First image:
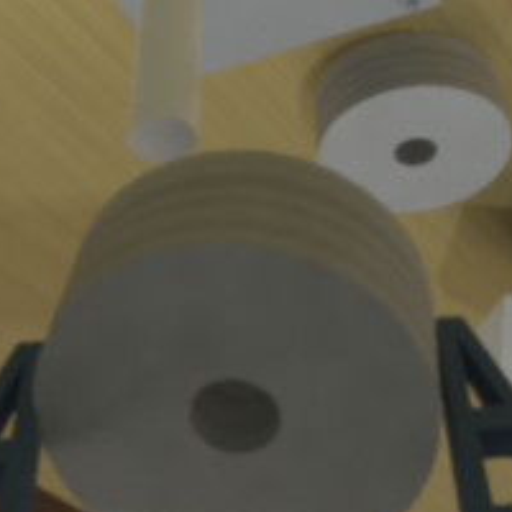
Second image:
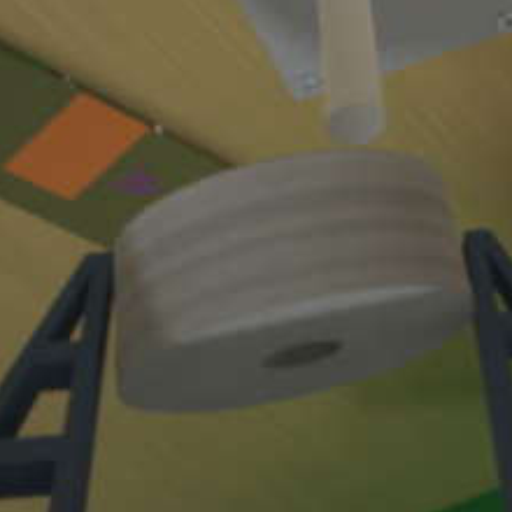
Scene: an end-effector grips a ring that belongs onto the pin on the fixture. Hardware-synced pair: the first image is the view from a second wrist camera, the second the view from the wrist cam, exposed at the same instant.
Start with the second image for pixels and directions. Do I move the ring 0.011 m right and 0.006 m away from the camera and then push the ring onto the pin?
No. Swing the ring's rear end 7° left and 17° towards the camera, pivoting on its leading end. Then make that move, and slide it straight on.
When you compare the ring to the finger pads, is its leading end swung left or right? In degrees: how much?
left, 8°
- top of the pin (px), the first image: [162, 139]
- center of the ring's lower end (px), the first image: [251, 304]
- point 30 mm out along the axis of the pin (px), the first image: [147, 379]
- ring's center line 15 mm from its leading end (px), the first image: [234, 416]
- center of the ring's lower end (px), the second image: [283, 221]
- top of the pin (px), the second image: [355, 124]
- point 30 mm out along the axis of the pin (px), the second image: [375, 326]
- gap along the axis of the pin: 0.019 m
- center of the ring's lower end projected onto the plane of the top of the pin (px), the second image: [281, 101]
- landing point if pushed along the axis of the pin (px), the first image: [248, 163]
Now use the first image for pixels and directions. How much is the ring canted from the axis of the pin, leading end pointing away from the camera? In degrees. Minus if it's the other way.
17
